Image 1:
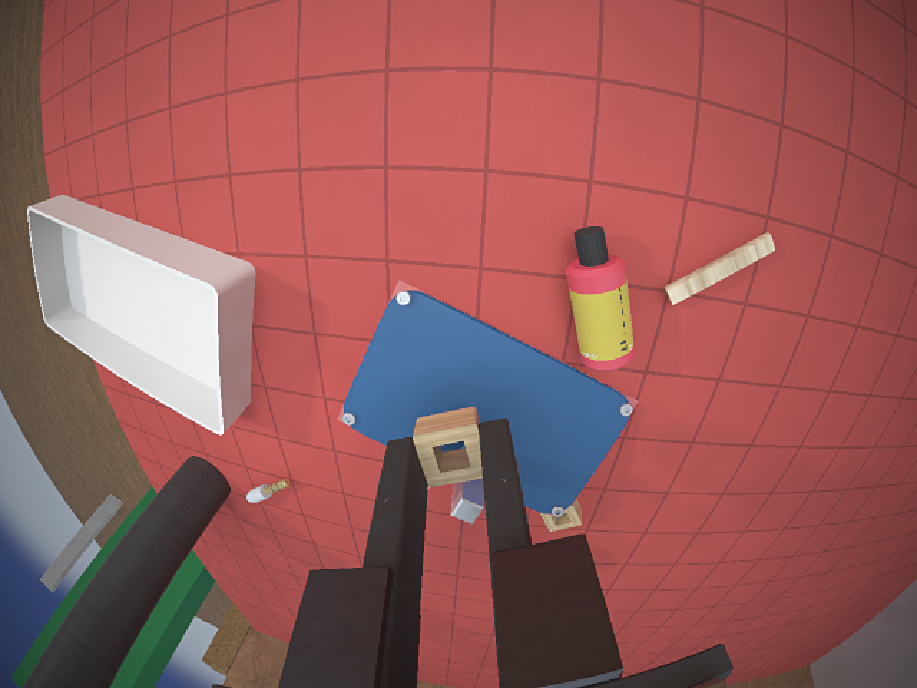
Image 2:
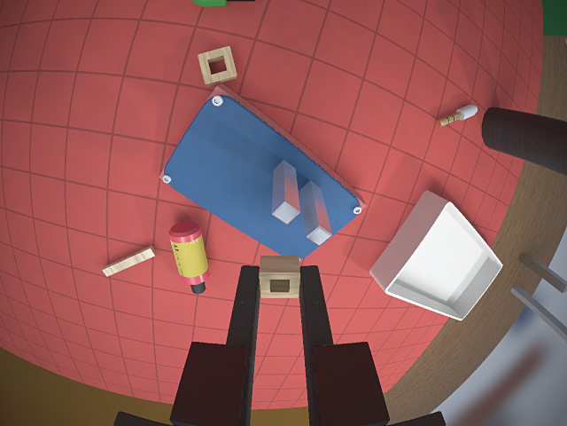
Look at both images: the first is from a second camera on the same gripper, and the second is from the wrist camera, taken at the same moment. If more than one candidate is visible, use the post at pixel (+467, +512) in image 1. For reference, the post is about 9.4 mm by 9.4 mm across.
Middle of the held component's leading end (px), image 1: [452, 437]
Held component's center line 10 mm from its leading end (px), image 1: [451, 453]
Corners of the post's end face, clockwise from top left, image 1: [462, 501], [481, 509], [471, 523], [453, 516]
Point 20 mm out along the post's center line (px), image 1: [466, 547]
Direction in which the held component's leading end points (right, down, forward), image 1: [0.03, -0.28, 0.96]
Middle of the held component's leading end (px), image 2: [279, 269]
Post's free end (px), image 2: [286, 214]
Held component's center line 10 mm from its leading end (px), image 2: [279, 283]
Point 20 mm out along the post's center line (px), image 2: [286, 244]
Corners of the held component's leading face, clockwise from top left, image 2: [260, 255], [299, 255], [297, 281], [262, 281]
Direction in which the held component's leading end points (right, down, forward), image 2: [0.00, -0.53, 0.85]
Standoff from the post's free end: 3.5 mm
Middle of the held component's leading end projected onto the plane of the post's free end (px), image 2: [279, 264]
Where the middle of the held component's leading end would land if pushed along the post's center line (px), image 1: [453, 433]
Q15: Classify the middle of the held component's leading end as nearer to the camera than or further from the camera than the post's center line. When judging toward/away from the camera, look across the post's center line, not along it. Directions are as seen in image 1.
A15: Nearer
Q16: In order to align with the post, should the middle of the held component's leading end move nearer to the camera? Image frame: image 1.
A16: No
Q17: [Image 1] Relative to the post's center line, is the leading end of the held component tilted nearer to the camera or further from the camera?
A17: Nearer
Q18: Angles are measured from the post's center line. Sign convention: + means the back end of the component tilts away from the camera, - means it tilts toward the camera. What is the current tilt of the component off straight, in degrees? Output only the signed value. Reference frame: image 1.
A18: +3.8
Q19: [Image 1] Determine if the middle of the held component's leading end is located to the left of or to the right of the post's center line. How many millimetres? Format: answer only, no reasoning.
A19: Left, 6.6 mm
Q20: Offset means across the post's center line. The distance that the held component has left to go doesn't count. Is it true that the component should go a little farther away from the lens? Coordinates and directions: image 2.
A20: No
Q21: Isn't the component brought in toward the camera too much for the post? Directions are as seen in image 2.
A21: No
